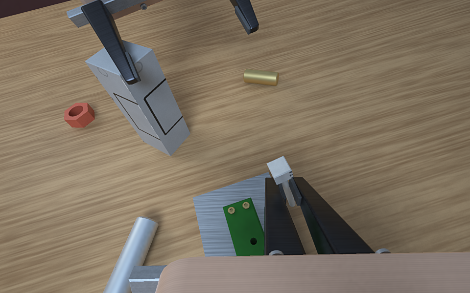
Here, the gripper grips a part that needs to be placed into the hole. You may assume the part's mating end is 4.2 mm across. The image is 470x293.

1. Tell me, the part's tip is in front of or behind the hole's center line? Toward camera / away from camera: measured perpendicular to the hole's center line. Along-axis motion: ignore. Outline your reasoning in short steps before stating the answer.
Lower end at [292, 204], hole at [253, 241]
Gap along the axis ≈ 0.4 mm
Pushed straight in, it lands at [292, 204]
Its miss has a component of 38.8 px away from the viewer
Scale that way ≈ 1.5 px/mm
Offset = 38.8 / 1.5 = 25.9 mm
Final answer: Behind
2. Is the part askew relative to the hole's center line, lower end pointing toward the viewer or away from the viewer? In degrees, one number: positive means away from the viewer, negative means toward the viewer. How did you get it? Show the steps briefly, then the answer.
If it were straight, the part would be seen about 22° from end-on
It's seen about 20° from end-on
Its tail end leans 22 - 20 = 2° toward the viewer, so its lower end points away from the viewer
Final answer: +2
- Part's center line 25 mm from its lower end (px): [287, 190]
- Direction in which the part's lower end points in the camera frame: [0.31, 0.54, 0.78]
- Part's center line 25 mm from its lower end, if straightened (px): [295, 188]
